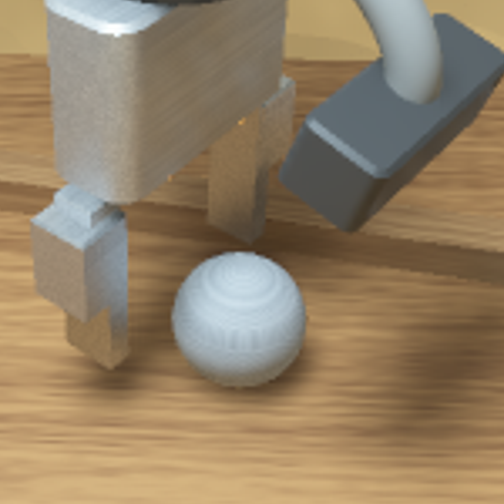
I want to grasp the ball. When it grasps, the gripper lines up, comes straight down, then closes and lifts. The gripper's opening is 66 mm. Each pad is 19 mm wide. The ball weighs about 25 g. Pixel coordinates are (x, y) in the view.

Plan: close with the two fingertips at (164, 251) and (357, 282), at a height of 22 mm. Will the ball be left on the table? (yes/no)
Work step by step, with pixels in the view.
Way in: clear.
The fingers overlap it by 13 mm from their tips.
They only catch its edge, so the first finger pushes it aside.
Answer: yes
